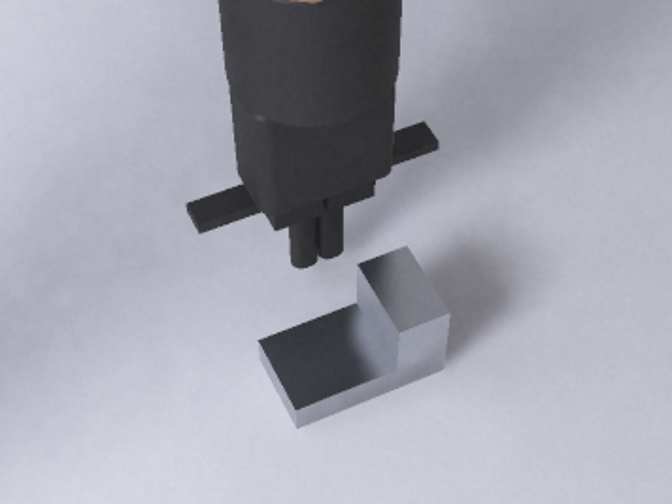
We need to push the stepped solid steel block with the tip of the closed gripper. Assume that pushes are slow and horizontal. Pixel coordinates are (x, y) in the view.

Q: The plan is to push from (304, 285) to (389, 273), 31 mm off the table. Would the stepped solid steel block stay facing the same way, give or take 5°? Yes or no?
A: No
